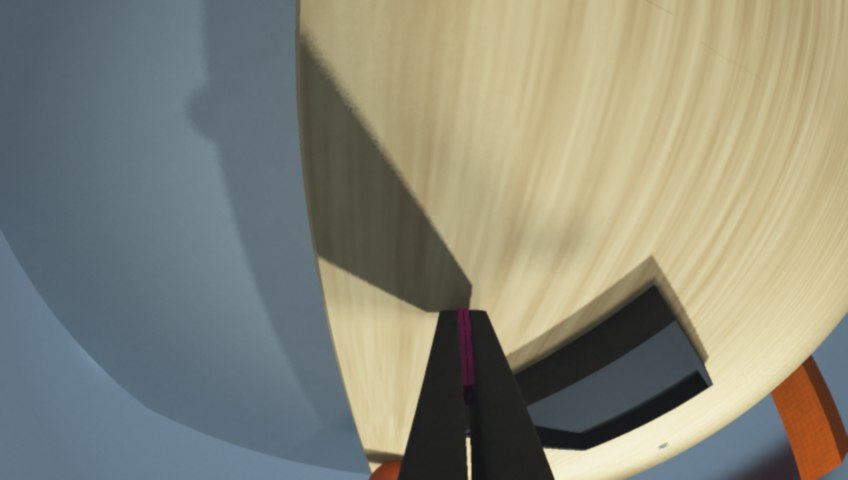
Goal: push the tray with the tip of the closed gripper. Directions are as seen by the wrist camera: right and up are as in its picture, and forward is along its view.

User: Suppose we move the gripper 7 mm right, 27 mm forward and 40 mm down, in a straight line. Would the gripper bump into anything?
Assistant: No

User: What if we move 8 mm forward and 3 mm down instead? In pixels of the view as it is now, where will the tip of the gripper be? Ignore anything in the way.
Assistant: (458, 321)
